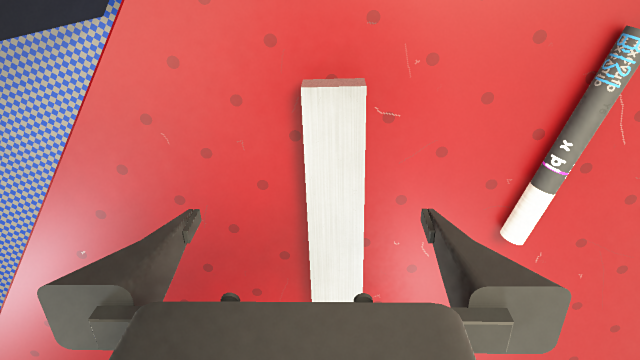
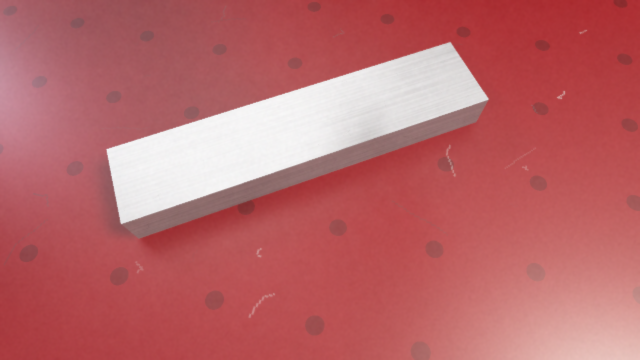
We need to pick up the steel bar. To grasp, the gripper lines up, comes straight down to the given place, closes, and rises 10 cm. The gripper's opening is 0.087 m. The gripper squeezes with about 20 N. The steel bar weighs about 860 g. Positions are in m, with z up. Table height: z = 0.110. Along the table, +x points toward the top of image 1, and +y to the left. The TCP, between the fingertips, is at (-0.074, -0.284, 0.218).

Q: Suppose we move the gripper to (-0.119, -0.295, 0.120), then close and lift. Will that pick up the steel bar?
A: Yes.

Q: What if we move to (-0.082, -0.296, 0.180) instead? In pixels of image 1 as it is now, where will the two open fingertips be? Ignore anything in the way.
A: (248, 186) and (428, 186)
